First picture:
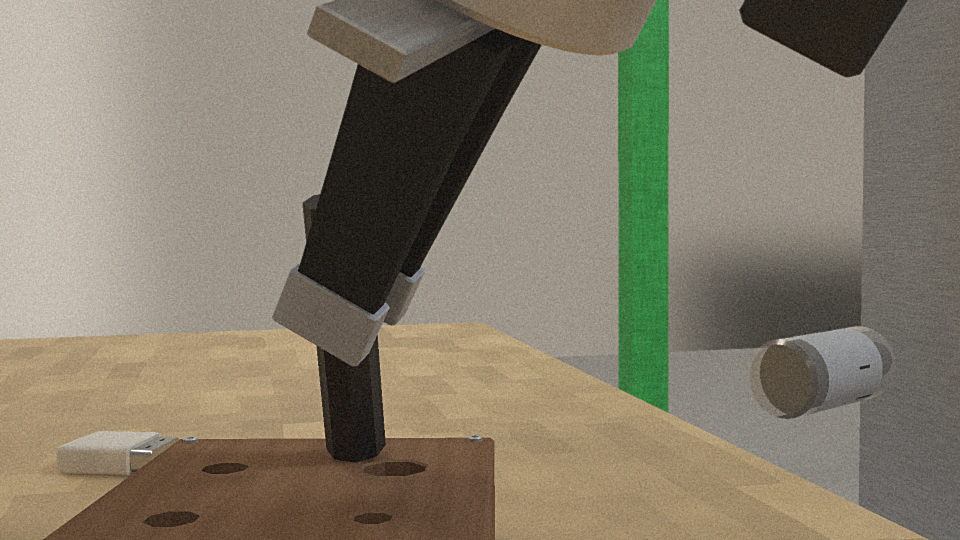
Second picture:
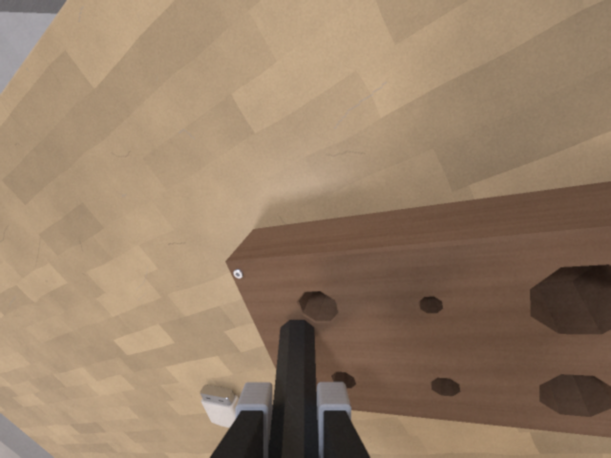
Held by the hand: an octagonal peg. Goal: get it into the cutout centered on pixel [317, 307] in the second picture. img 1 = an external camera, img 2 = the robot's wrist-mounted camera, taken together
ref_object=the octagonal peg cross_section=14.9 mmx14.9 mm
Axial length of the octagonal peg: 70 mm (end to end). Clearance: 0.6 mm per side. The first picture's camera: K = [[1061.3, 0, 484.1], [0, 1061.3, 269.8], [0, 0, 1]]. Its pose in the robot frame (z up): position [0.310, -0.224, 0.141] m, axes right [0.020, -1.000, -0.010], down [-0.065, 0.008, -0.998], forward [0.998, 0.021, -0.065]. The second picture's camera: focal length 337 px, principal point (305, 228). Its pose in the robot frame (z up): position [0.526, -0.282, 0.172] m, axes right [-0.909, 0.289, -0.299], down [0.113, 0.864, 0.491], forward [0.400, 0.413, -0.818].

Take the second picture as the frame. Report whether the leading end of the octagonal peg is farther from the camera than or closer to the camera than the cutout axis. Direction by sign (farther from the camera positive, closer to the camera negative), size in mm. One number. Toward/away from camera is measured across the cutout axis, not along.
+16.5

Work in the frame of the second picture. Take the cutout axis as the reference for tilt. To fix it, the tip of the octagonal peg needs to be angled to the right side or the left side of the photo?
It needs to be angled to the right side.

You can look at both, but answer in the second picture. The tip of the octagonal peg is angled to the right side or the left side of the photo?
It is angled to the left side.

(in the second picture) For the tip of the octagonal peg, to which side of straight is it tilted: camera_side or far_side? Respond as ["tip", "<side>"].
["tip", "far_side"]

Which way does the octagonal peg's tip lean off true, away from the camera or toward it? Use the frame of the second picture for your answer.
Away
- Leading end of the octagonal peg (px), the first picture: (356, 446)
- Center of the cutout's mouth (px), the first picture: (394, 467)
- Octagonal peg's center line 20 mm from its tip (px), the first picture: (350, 381)
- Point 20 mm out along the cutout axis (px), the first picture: (393, 391)
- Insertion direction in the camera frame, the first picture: [0.01, 1.00, 0.07]
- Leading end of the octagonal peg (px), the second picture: (297, 332)
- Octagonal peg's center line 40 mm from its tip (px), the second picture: (294, 419)
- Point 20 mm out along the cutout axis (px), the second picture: (303, 344)
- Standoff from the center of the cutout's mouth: 2.6 mm
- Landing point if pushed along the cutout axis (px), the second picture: (299, 328)
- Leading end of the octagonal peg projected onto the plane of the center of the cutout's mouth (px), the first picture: (356, 456)

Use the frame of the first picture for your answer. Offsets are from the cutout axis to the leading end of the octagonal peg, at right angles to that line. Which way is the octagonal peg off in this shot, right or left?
It's off to the left.

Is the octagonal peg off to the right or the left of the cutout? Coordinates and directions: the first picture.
It's off to the left.
